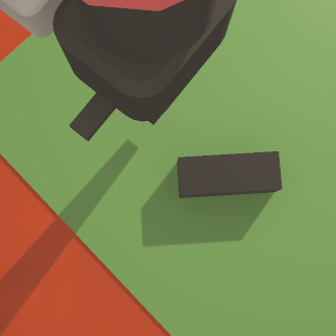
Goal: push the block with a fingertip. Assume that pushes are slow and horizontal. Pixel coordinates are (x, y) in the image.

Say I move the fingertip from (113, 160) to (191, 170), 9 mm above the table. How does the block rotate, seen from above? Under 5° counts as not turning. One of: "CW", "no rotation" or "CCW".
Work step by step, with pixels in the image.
In the image, it goes mostly right.
The center of mass is at (227, 175).
The push's line passes through the center of mass.
Pushing right, through the center of mass, slides it with almost no turn.
Answer: no rotation
